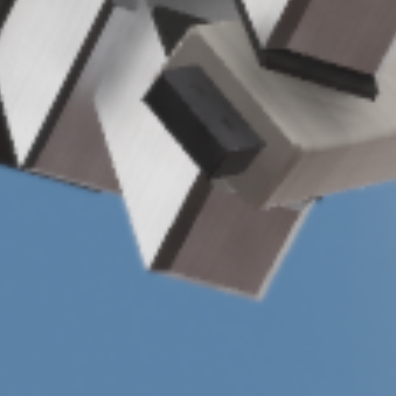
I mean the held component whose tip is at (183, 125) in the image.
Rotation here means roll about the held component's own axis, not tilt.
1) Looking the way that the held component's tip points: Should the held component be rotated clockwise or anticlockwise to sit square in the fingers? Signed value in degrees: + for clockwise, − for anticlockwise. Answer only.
10
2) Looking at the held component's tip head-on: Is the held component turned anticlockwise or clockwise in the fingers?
Clockwise
